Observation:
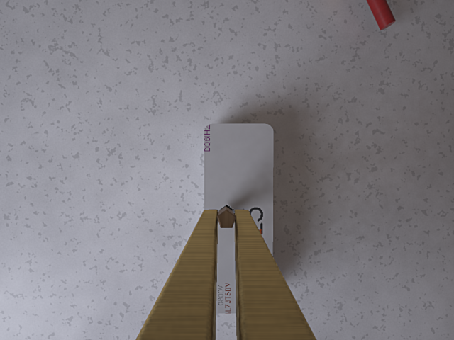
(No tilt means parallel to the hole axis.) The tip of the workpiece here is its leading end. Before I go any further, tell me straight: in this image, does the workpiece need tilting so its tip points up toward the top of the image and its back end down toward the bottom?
Yes
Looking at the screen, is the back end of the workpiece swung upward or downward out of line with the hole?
upward
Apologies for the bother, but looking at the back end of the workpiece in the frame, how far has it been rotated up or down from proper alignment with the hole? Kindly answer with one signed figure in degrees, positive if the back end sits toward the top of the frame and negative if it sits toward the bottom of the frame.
+9°
